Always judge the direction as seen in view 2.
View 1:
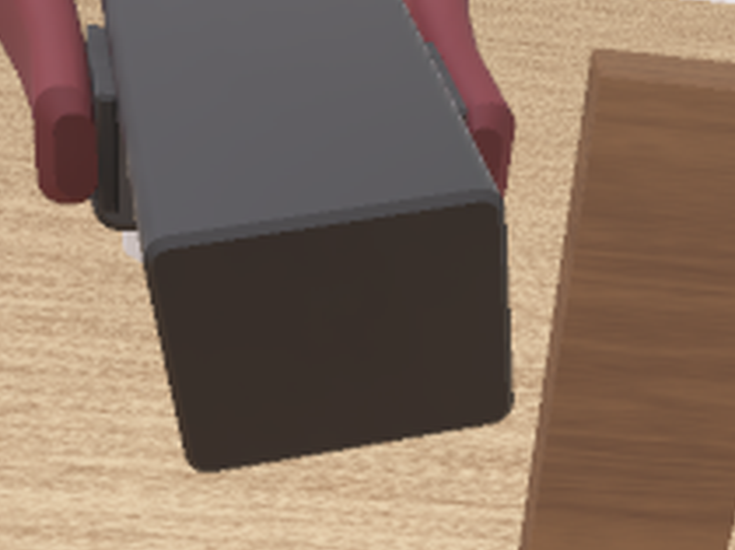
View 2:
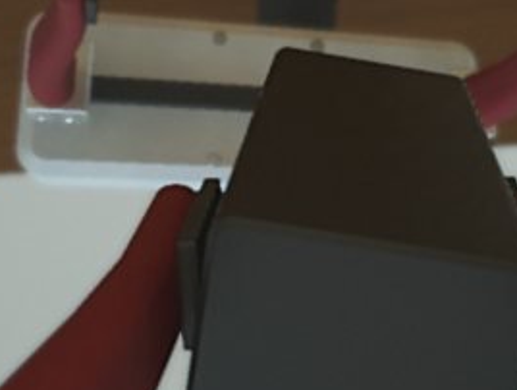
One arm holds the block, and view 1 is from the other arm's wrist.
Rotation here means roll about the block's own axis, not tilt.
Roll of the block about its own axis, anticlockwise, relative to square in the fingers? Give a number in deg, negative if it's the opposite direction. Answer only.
-11
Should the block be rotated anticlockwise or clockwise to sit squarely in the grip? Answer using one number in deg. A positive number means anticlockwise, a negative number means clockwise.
11
